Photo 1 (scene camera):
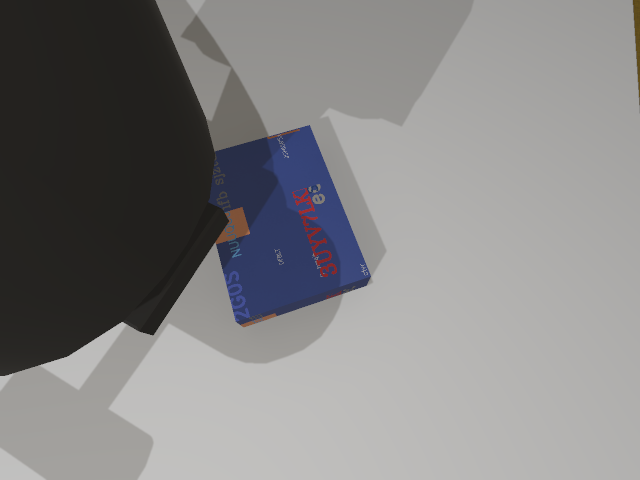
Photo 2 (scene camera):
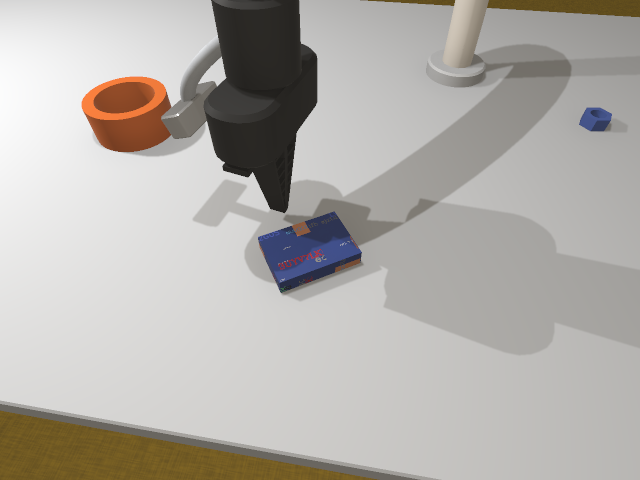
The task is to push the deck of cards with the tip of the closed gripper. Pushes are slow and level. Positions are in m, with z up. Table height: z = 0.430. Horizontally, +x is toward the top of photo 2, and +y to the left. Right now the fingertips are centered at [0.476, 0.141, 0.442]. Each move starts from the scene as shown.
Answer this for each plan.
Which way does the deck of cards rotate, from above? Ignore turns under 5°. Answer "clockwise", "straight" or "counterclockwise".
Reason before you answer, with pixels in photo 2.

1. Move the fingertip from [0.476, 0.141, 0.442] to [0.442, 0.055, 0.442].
Center of mass: [309, 249]
Path: [279, 208] to [359, 232]
Looking along the push, its line passes 0.039 m left of the center of mass.
Pushing on the left turns it clockwise.
Answer: clockwise

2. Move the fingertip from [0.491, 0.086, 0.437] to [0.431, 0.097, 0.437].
Center of mass: [309, 249]
Path: [328, 202] to [319, 243]
Looking along the push, its line passes 0.009 m left of the center of mass.
Pushing on the left turns it clockwise.
Answer: clockwise

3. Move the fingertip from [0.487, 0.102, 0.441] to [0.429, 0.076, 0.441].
Center of mass: [309, 249]
Path: [314, 203] to [340, 243]
Looking along the push, its line passes 0.032 m left of the center of mass.
Pushing on the left turns it clockwise.
Answer: clockwise
